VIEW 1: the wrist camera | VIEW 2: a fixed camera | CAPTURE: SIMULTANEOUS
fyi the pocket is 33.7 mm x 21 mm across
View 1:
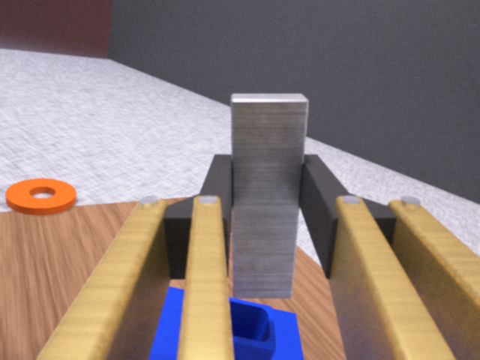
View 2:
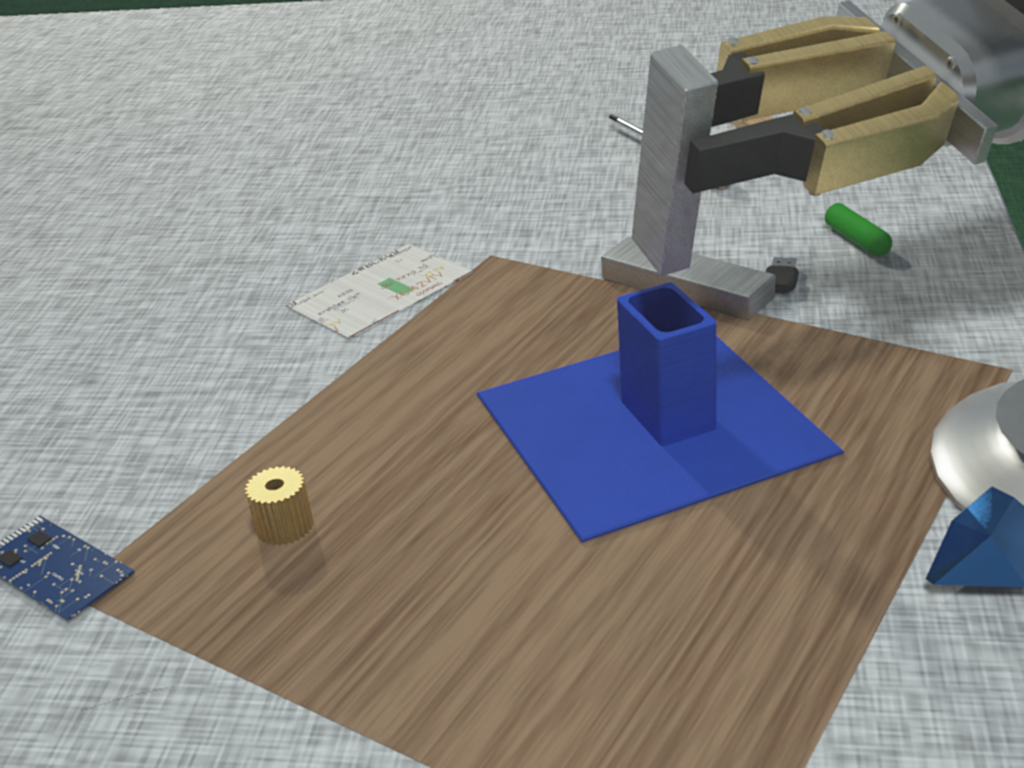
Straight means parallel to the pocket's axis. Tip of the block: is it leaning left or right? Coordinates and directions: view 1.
Right.
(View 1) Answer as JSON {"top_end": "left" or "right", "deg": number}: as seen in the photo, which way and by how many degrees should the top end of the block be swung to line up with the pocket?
{"top_end": "right", "deg": 14}
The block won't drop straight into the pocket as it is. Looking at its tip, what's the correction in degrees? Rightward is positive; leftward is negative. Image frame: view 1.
-14°
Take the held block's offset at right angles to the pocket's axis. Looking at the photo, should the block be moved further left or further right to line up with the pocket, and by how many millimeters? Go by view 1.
Further left, 6.4 mm
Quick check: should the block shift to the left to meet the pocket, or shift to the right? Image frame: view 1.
It should shift to the left.
